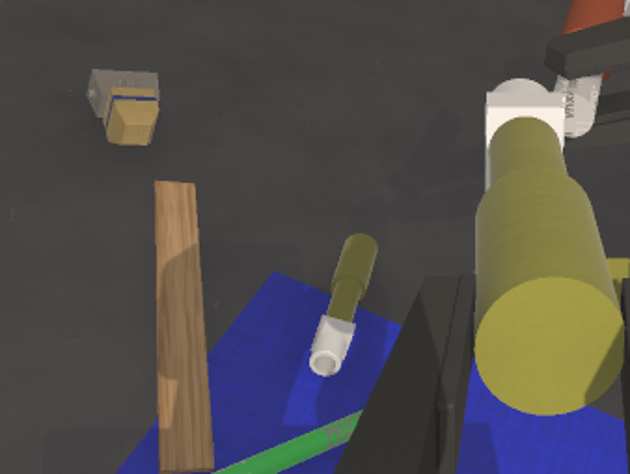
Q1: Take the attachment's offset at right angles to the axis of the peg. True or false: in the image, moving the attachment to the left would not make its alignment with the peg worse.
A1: False

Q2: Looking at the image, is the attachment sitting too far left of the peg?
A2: Yes

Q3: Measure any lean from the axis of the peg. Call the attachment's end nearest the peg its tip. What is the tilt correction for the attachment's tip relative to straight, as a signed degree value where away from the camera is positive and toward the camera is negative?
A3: -7°

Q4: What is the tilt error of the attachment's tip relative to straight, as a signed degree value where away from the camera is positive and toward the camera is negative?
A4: +7°

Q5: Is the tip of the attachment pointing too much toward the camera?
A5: No

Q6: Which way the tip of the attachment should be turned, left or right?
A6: It should be turned to the right.

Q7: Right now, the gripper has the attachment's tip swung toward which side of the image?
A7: Left
